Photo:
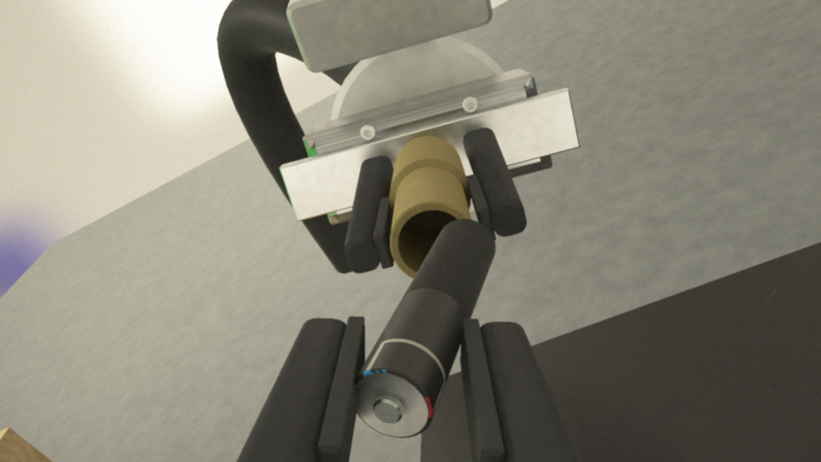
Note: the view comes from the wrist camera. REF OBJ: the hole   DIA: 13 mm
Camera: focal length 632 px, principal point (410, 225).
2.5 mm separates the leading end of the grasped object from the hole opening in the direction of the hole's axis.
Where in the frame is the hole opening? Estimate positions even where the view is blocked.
(433, 243)

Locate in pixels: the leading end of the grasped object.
(467, 244)

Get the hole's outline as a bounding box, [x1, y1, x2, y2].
[398, 210, 467, 276]

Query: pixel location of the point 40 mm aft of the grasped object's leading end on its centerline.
(400, 384)

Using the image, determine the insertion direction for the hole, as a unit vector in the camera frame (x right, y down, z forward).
[0.01, -0.30, 0.95]

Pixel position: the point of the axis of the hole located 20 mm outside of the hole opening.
(435, 286)

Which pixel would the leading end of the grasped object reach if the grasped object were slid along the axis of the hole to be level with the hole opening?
(466, 239)

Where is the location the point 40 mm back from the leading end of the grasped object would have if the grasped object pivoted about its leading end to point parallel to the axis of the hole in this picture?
(491, 354)

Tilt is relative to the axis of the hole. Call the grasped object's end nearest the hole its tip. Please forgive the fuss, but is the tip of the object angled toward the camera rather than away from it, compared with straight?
Yes

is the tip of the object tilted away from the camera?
no

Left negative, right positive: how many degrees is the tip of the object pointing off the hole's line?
17°

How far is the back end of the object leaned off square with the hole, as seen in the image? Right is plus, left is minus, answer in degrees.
-17°

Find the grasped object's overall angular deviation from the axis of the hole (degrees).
18 deg
